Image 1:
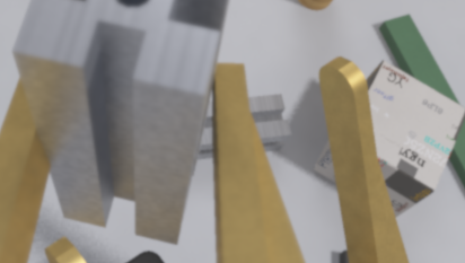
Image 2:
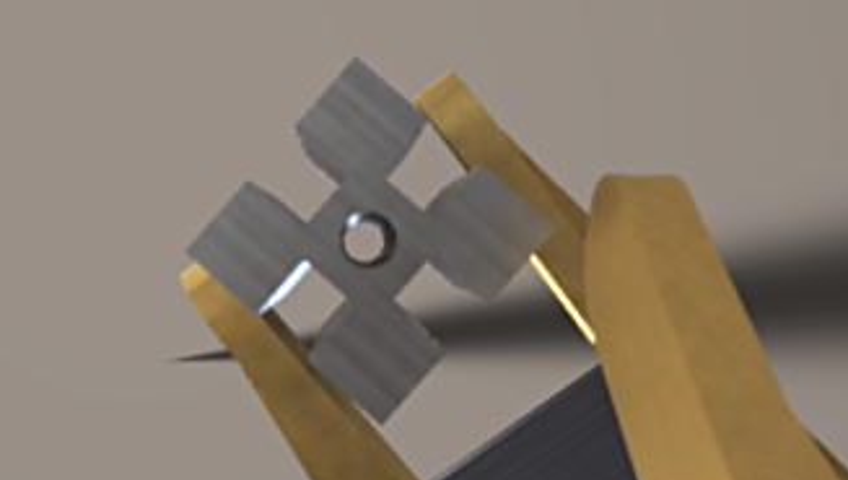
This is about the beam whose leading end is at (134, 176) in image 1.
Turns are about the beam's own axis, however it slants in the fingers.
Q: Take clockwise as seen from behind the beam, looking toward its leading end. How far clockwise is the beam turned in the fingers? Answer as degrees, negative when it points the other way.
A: 12

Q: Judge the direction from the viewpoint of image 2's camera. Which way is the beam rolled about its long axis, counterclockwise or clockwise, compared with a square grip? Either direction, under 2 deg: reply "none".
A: counterclockwise

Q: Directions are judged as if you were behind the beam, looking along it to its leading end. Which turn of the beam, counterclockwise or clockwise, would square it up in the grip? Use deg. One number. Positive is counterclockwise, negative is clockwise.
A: 12

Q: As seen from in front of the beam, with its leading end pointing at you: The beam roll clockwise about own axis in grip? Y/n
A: no
